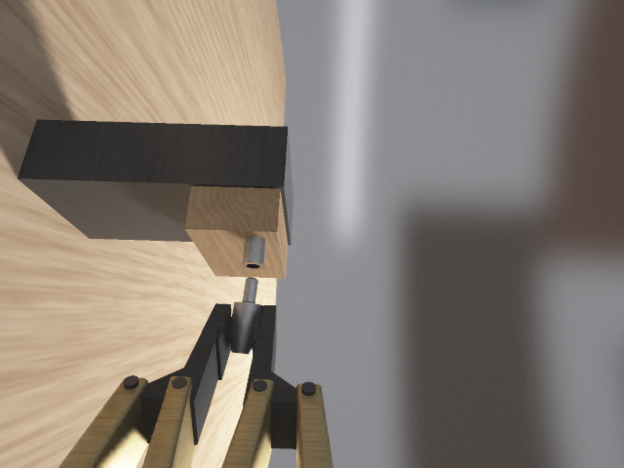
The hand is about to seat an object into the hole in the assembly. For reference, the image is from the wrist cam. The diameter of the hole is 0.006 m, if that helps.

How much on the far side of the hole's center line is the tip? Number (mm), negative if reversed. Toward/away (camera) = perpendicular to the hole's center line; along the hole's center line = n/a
2.1

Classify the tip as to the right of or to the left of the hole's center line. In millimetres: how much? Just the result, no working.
right, 0.1 mm

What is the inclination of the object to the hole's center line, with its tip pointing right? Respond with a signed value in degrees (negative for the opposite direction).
3

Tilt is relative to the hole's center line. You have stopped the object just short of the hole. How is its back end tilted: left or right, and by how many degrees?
Left, 3°
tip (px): (252, 278)
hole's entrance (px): (253, 266)
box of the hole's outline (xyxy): [246, 263, 260, 268]
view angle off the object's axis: 80°
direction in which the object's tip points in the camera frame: [0.11, -0.95, 0.30]
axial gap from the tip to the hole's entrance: 4.7 mm
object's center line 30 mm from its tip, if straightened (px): (245, 350)
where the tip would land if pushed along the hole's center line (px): (253, 267)
